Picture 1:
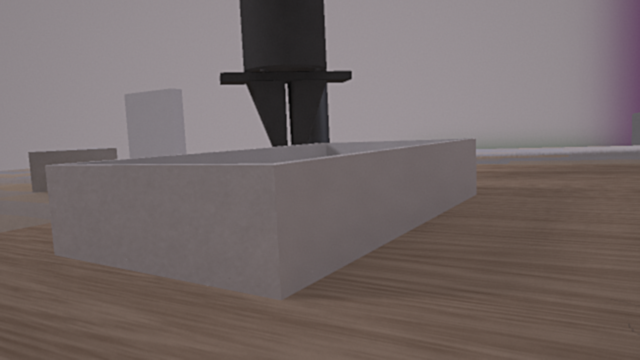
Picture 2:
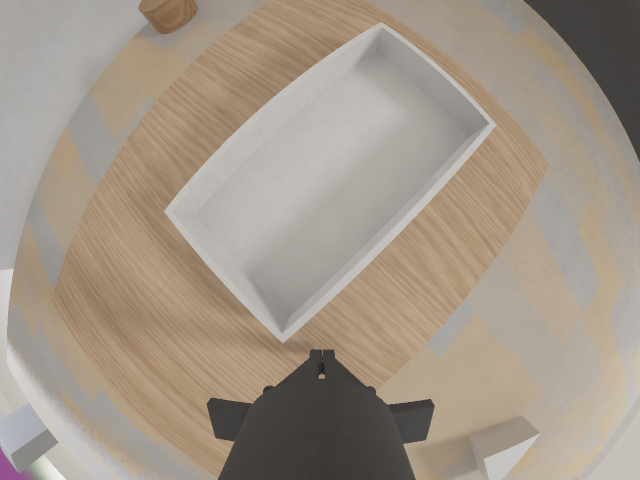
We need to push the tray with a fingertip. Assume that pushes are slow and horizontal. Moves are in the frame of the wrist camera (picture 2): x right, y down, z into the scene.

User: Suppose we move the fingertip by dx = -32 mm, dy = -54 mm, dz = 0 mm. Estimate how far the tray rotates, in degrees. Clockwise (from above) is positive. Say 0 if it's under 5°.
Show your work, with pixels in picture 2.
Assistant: The push goes from (322, 354) to (267, 268).
In picture 2, it goes mostly up.
The center of mass is at (338, 164).
The push's line passes left of the center of mass.
Pushing up, left of the center of mass, turns it clockwise.
Answer: 19
